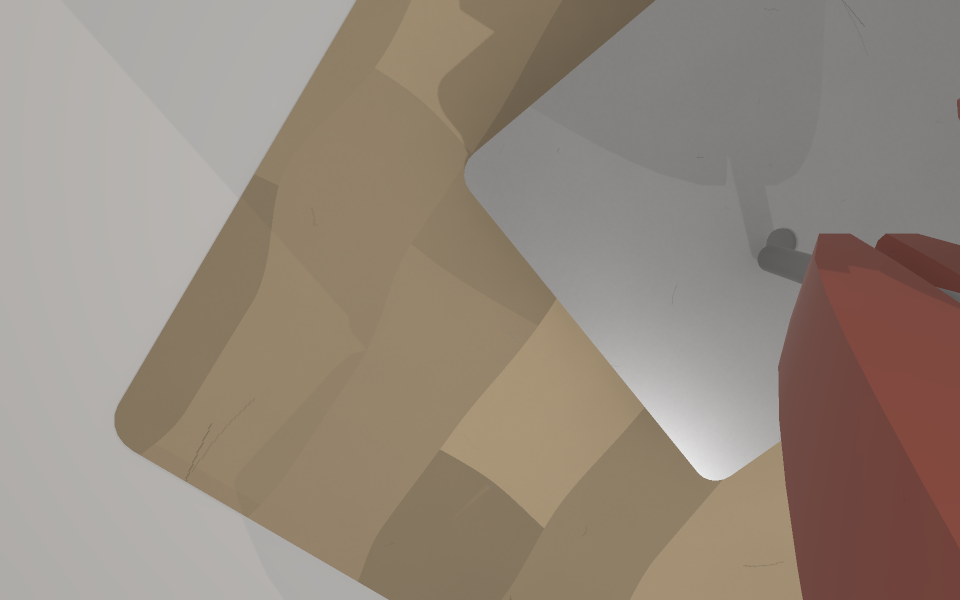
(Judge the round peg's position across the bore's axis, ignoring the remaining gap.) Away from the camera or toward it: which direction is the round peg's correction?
Away from the camera.
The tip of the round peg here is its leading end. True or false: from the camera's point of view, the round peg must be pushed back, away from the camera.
True
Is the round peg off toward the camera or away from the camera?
toward the camera
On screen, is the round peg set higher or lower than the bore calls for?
lower
